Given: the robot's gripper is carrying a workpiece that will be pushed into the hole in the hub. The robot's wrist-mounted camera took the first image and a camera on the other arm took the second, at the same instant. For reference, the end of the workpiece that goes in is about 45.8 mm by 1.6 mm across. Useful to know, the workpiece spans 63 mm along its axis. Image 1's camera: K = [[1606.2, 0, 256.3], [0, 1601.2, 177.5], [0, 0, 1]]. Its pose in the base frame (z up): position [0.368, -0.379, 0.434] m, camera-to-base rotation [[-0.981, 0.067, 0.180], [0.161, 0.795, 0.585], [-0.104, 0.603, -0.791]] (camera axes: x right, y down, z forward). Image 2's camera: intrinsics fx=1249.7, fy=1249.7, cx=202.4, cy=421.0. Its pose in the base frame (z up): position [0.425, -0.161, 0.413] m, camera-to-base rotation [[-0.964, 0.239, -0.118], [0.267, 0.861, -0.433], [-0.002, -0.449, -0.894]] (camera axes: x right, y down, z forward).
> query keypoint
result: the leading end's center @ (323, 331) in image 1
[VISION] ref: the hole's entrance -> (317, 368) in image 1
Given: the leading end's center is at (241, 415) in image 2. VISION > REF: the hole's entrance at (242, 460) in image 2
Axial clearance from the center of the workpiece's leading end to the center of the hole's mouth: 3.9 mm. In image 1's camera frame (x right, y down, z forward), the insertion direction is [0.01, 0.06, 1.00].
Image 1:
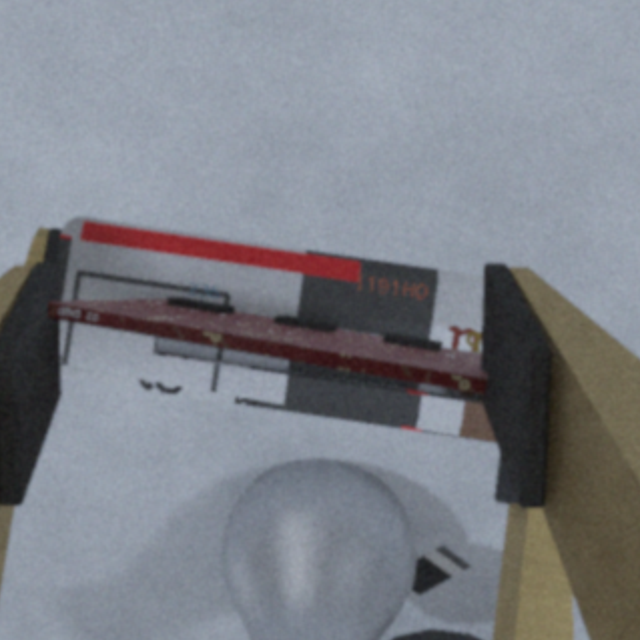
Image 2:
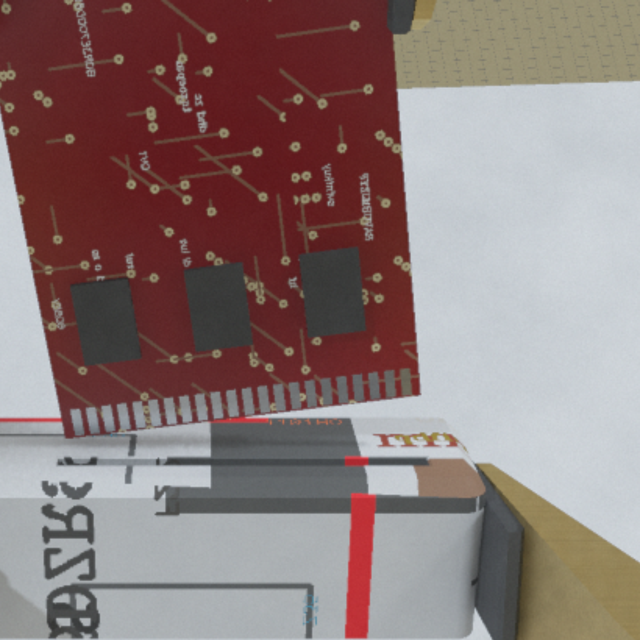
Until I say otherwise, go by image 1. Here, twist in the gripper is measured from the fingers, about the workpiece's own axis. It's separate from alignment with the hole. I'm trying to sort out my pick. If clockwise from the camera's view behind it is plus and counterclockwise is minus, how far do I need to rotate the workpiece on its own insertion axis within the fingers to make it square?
-9.3°
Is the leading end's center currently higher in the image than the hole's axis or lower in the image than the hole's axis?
Higher
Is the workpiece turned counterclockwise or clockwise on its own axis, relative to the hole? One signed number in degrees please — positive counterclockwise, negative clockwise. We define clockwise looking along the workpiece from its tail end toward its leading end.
-1.0
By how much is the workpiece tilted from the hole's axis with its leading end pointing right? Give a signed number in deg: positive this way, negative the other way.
8.0
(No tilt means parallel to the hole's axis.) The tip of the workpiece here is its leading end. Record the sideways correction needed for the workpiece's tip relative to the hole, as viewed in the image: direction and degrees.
Left, 8.0°
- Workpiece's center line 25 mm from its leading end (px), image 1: (302, 336)
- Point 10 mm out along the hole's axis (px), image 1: (320, 373)
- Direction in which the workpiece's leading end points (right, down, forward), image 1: [0.15, 0.07, 0.99]
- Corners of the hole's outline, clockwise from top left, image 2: (58, 456), (427, 456), (430, 464), (56, 464)
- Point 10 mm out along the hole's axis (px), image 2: (243, 386)
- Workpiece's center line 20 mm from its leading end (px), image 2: (220, 266)
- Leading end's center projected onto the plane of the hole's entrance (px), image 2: (241, 443)
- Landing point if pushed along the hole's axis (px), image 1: (322, 331)
